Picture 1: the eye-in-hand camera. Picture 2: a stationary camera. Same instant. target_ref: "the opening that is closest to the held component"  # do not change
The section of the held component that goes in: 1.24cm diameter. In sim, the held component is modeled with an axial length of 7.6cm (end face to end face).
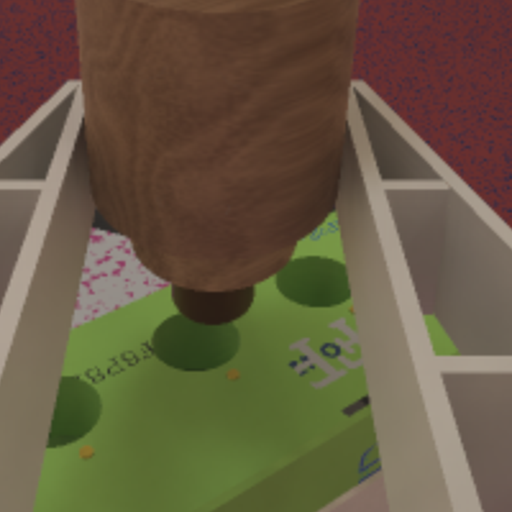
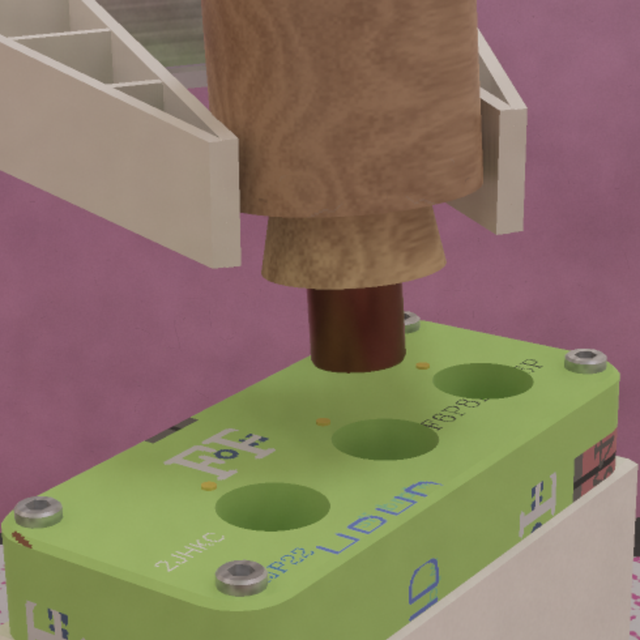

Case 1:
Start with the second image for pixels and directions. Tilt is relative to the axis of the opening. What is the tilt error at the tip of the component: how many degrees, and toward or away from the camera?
5° toward the camera
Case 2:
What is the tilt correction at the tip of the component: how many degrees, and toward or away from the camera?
5° away from the camera
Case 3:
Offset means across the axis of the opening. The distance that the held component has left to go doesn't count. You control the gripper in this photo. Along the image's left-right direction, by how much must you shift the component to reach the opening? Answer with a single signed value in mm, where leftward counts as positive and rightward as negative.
-3 mm
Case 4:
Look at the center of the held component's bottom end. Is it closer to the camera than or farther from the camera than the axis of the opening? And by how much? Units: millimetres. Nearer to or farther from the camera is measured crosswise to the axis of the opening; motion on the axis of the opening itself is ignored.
farther, 1 mm
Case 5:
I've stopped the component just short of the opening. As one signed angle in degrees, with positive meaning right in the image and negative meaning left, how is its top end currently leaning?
-3°
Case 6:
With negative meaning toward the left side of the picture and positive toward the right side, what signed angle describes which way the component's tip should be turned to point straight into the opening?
-3°
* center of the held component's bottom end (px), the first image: (212, 296)
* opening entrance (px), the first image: (195, 340)
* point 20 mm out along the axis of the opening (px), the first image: (193, 236)
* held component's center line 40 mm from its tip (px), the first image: (216, 68)
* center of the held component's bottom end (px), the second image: (358, 360)
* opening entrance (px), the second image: (385, 439)
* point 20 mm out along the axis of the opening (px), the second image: (384, 296)
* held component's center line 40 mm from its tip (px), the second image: (340, 54)
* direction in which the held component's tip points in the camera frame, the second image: [0.09, 0.96, 0.27]
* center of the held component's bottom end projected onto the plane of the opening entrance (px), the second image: (359, 435)
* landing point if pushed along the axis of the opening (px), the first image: (213, 350)
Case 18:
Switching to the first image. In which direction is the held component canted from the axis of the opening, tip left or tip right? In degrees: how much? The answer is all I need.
left, 1 degree
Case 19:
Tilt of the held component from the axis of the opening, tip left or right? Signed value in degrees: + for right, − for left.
-1
